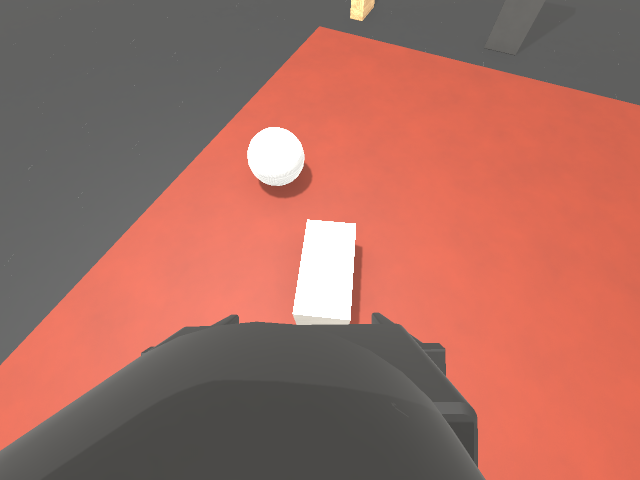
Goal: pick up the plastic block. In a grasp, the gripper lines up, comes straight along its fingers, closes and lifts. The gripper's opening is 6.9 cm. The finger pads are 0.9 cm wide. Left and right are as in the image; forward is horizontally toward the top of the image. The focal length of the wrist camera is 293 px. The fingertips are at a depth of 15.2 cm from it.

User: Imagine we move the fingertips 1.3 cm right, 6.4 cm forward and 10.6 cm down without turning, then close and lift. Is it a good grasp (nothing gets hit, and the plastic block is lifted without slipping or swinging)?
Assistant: Yes

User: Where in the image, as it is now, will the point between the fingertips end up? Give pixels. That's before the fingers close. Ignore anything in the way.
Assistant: [327, 279]

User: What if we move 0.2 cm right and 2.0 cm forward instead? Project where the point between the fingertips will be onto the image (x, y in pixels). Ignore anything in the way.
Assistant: [310, 285]

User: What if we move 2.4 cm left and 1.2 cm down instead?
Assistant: [263, 327]
